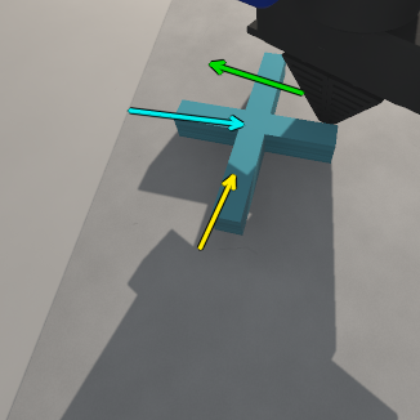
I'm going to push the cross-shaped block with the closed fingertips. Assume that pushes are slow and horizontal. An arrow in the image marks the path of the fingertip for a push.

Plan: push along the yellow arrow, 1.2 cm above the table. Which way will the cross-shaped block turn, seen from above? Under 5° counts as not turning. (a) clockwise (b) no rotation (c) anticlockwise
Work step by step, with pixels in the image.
The push goes from (200, 247) to (233, 176).
In the image, it goes mostly up.
The center of mass is at (255, 131).
The push's line passes through the center of mass.
Pushing up, through the center of mass, slides it with almost no turn.
Answer: b
